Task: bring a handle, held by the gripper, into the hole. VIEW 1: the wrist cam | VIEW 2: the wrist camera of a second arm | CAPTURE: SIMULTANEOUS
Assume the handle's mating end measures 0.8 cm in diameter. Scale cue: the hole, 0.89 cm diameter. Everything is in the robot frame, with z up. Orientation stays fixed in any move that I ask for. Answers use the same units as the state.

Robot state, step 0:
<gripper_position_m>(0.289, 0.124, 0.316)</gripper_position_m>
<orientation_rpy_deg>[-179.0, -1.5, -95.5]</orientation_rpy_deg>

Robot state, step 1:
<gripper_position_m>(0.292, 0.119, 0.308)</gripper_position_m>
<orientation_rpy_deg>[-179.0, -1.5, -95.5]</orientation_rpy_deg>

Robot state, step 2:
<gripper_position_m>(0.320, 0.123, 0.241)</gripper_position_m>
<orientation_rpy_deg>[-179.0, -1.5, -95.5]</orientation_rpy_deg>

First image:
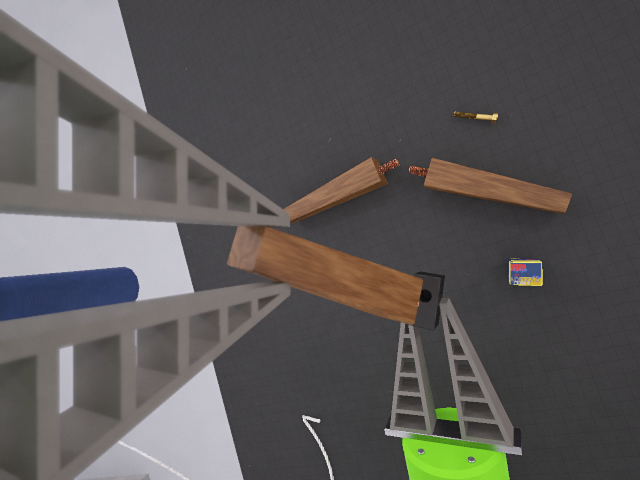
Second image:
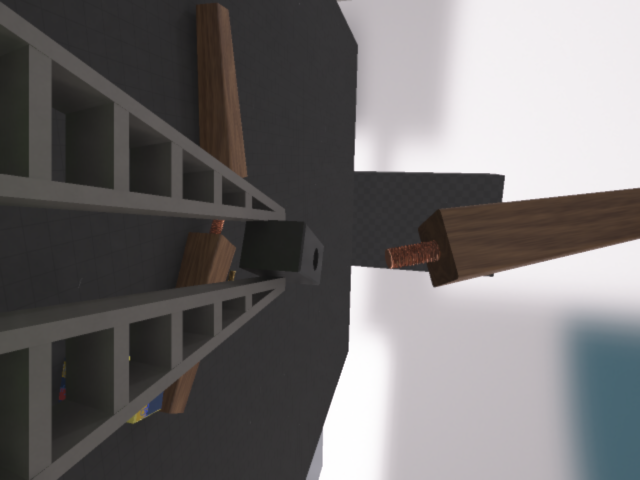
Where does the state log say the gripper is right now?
(0.320, 0.123, 0.241)
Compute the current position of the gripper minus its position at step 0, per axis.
(0.031, -0.001, -0.075)
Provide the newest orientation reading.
[-179.0, -1.5, -95.5]
